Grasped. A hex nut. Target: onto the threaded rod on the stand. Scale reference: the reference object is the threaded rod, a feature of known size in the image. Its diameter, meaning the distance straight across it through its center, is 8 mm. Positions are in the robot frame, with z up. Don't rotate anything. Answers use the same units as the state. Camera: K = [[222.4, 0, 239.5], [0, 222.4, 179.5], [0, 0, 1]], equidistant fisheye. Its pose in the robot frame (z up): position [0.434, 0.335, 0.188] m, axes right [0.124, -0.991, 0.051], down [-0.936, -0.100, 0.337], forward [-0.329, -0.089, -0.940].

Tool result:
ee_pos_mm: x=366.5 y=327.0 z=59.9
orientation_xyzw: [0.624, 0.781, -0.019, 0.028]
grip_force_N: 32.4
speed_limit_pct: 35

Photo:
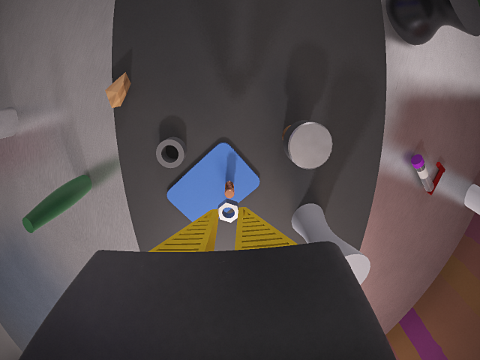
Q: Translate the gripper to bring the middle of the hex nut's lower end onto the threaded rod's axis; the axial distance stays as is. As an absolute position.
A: x=363.1 y=326.1 z=59.9

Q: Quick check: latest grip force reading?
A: 32.4 N

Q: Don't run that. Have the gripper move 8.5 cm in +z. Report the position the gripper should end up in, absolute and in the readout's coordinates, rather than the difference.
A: x=366.5 y=327.0 z=144.9
